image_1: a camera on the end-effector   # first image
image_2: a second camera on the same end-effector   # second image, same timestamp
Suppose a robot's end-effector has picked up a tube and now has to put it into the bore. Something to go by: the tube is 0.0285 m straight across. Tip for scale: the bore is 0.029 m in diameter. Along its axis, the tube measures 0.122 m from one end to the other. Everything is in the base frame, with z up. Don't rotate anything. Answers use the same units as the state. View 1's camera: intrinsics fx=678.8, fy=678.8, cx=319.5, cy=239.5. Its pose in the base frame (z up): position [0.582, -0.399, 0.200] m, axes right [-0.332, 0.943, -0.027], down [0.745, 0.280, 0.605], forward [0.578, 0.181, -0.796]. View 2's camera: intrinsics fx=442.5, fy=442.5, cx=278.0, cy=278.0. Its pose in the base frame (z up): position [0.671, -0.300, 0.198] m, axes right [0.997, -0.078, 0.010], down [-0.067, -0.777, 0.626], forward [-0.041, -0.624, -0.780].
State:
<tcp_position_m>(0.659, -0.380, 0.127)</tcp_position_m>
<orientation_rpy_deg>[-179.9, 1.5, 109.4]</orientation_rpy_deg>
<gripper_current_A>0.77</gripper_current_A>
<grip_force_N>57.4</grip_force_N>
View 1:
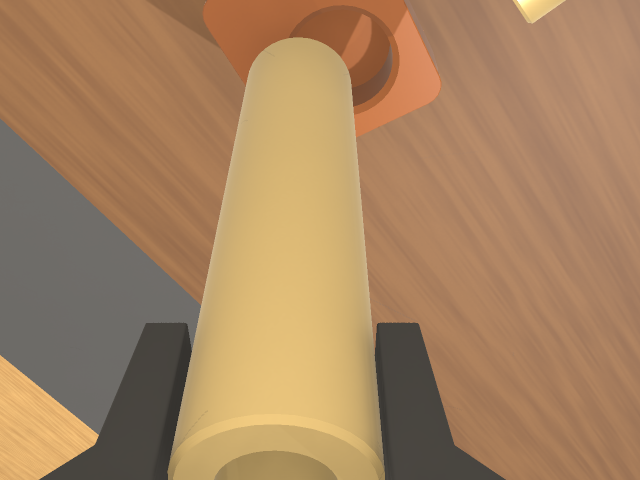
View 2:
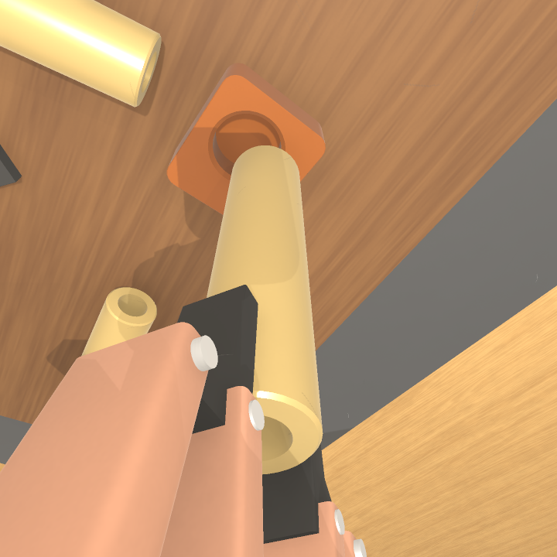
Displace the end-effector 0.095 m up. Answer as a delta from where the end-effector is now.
(0.000, 0.000, 0.095)
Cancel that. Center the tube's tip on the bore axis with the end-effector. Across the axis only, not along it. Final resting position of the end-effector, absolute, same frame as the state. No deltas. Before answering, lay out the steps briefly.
Now at (0.659, -0.380, 0.127)
Move by (-0.007, 0.010, 0.000)
x: 0.659 - 0.007 = 0.652
y: -0.380 + 0.010 = -0.370
z: 0.127 + 0.000 = 0.127
Answer: (0.652, -0.370, 0.127)
